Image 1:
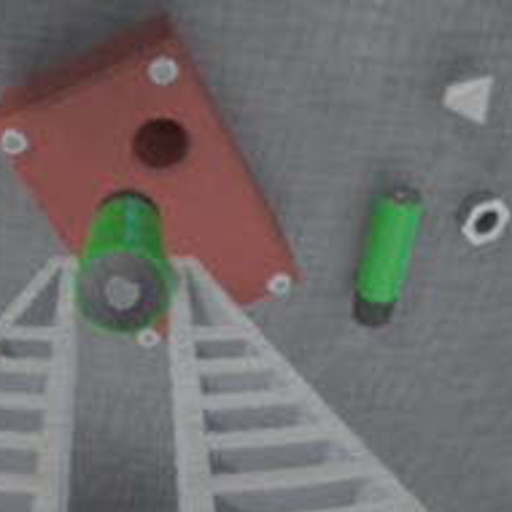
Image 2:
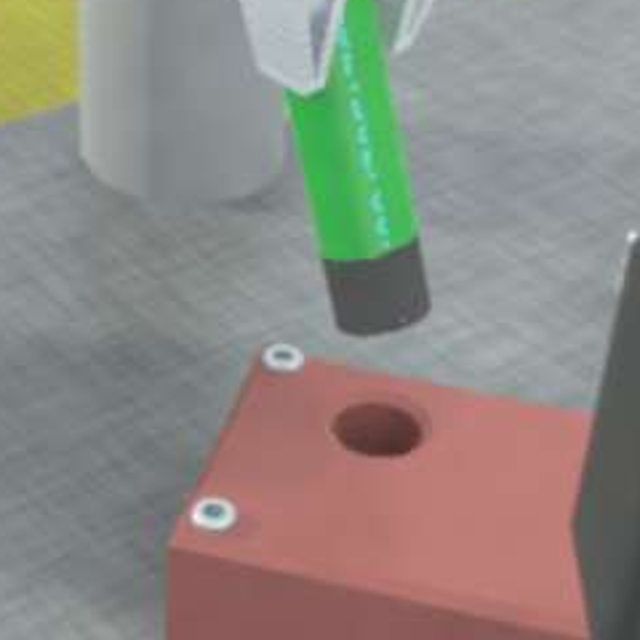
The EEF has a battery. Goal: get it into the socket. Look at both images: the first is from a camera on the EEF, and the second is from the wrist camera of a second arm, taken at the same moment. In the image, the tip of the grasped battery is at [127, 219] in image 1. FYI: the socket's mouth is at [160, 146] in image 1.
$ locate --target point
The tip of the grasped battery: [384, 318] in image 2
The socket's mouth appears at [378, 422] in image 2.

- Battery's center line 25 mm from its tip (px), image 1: [125, 248]
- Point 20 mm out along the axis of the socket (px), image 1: [165, 187]
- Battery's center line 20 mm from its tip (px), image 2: [357, 188]
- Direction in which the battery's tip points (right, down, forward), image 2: [0.23, 0.85, 0.47]
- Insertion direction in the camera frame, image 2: [-0.05, 0.74, 0.68]
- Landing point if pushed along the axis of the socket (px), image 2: [366, 457]
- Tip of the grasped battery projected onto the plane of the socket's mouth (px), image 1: [127, 162]
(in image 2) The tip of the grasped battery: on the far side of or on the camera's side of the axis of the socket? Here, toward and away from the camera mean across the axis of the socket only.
Camera's side
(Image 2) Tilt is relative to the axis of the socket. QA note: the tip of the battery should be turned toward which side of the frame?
Left
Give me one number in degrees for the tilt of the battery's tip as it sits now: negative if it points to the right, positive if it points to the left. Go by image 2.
-18°
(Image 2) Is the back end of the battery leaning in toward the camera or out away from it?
away
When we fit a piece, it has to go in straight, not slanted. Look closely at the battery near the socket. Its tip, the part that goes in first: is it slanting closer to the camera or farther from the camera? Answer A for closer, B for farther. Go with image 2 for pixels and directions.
A
